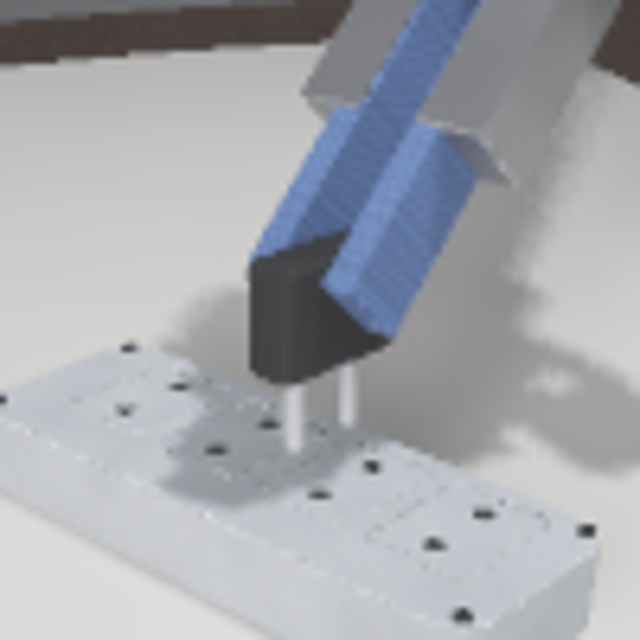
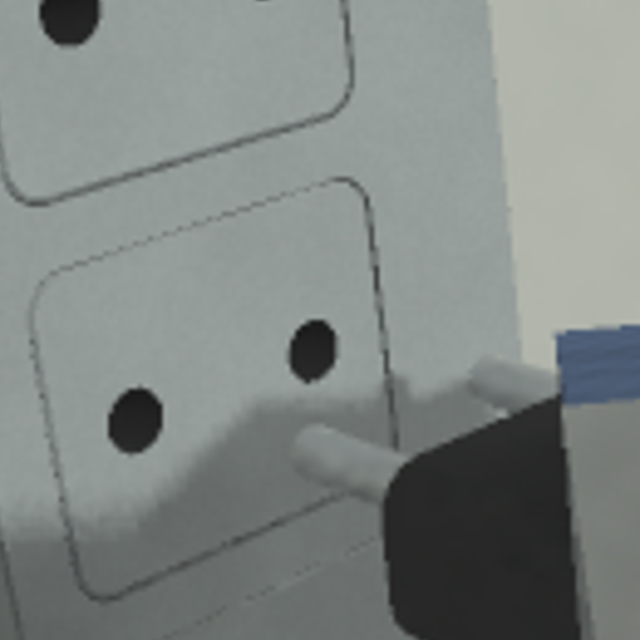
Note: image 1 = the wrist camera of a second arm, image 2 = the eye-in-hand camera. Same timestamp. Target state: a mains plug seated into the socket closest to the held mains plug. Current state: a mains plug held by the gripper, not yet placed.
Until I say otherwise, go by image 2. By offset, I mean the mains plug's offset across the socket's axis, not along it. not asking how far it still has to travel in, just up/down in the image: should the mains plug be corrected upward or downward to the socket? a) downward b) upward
a
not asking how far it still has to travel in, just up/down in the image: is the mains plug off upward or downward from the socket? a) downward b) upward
b
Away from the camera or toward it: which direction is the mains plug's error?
Away from the camera.
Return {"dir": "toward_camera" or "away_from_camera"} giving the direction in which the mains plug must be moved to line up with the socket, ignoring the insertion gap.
{"dir": "toward_camera"}
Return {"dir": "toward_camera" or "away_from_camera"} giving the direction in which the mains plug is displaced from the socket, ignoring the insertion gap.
{"dir": "away_from_camera"}
